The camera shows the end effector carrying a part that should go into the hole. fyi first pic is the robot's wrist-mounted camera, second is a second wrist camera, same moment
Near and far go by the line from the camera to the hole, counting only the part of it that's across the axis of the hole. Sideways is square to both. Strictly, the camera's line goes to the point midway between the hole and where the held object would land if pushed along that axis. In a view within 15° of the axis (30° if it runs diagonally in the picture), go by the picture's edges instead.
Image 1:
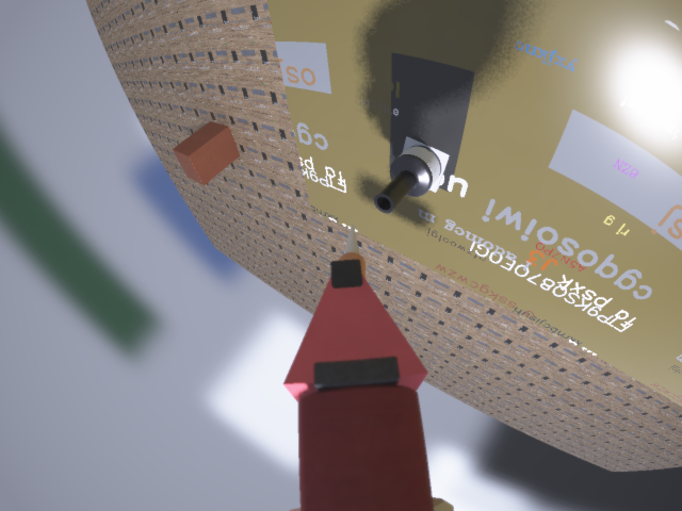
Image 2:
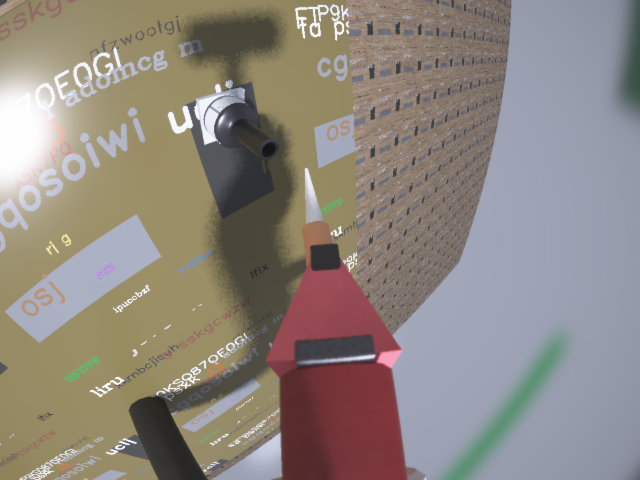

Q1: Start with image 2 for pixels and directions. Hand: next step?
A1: Tilt the part's back end 32° up in the image and 10° away from the camera, pivoting on its tip. Move the part 4.0 mm down in the image and 3.1 mm toward the camera. Then push it straight in.
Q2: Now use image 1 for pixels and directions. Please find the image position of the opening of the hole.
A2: [383, 203]
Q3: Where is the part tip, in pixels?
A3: [352, 225]
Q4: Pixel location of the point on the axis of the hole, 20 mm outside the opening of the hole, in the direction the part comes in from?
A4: [369, 218]
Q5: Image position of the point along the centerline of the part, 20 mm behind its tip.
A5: [352, 242]
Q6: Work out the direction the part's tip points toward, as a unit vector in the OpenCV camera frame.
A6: [0.03, -0.58, 0.82]
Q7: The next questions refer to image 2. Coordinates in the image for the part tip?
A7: [306, 169]
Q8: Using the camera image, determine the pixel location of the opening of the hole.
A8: [269, 149]
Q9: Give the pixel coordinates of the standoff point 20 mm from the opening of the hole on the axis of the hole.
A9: [286, 162]
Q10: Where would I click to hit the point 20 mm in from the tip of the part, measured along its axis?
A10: [310, 196]
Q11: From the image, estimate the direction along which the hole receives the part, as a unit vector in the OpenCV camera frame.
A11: [-0.65, -0.61, 0.45]
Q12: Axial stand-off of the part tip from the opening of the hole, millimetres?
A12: 33.1 mm
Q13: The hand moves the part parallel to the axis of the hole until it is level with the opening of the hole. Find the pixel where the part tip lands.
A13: [275, 146]
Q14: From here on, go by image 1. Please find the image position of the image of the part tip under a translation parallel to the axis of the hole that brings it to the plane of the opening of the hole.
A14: [377, 201]
